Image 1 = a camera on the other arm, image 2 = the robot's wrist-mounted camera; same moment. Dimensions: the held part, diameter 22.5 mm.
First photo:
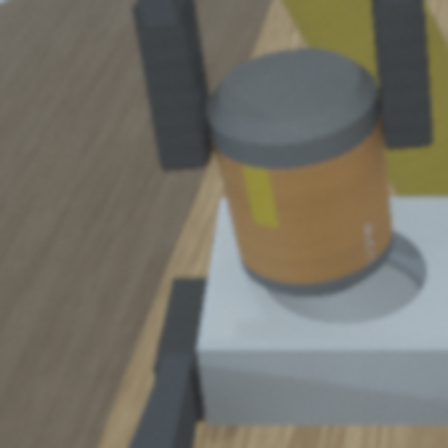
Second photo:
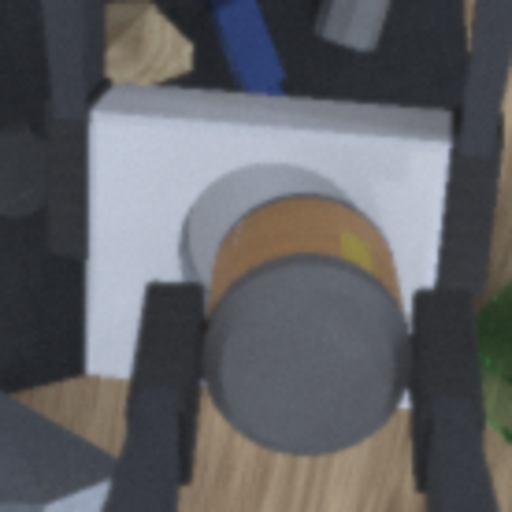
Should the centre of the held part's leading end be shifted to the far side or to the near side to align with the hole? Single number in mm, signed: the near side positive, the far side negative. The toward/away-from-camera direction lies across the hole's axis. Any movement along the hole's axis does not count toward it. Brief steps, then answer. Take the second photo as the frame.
The second photo: leading end at (303, 275), hole at (274, 257)
The first photo: leading end at (318, 256), hole at (344, 269)
Let g be the gap along the axis, d the offset away from the second photo's camera, and s the offset to the right in the second photo
s ≈ 4.0 mm
In the second photo it looks 1.0 mm out along the axis: 0.35 g + 0.94 d - 0.03 s = 1.0
In the first photo it looks 1.9 mm out along the axis: 0.78 g + 0.61 d + 0.14 s = 1.9
Solving: g = 1.1 mm, d = 0.8 mm
Answer: 0.8

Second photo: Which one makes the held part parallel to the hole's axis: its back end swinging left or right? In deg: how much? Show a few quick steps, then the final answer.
Leading end at (303, 275)
20 mm back along its center line: (306, 339)
If it were straight, that would be at (286, 337)
The difference has a component of 19.3 px right
At about 9.02 px/mm, that's 19.3 / 9.02 = 2.1 mm
Its back end leans asin(2.1 / 20) = 6° that way, so its leading end points left
Answer: 6° left

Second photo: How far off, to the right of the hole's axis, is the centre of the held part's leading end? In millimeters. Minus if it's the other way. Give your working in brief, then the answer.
Leading end at (303, 275), hole at (274, 257)
Gap along the axis ≈ 1.1 mm
Pushed straight in, it lands at (304, 272)
Its miss has a component of 32.8 px right
Scale that way ≈ 8.11 px/mm
Offset = 32.8 / 8.11 = 4.0 mm
Answer: 4.0

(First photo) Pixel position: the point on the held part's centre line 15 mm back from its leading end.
(303, 170)

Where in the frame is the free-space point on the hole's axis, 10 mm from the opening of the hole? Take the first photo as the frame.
(343, 213)

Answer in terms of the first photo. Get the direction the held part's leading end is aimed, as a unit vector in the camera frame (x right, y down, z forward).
[0.11, 0.74, 0.66]

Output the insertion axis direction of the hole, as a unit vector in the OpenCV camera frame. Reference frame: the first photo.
[0.00, 0.75, 0.67]

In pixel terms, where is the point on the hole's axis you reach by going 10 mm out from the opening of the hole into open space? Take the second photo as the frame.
(265, 285)

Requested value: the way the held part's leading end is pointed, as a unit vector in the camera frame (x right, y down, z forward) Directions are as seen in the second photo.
[0.03, -0.41, 0.91]

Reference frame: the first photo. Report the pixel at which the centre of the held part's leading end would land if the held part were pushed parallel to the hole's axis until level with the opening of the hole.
(318, 262)
